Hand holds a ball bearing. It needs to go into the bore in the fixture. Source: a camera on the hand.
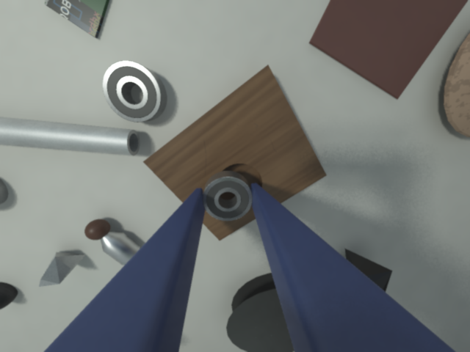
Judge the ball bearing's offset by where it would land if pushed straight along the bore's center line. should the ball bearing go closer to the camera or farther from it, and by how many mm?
closer to the camera, 3 mm
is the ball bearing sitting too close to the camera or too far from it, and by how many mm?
too far from the camera, 3 mm
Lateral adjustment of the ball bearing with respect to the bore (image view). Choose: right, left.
Right
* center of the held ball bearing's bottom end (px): x=227, y=192
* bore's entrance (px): x=239, y=185
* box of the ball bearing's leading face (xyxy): [204, 170, 250, 211]
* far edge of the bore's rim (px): x=241, y=205
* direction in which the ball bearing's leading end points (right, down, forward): [-0.06, -0.36, 0.93]
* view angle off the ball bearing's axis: 27 degrees
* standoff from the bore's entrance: 2 mm
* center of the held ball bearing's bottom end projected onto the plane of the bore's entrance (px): x=227, y=190
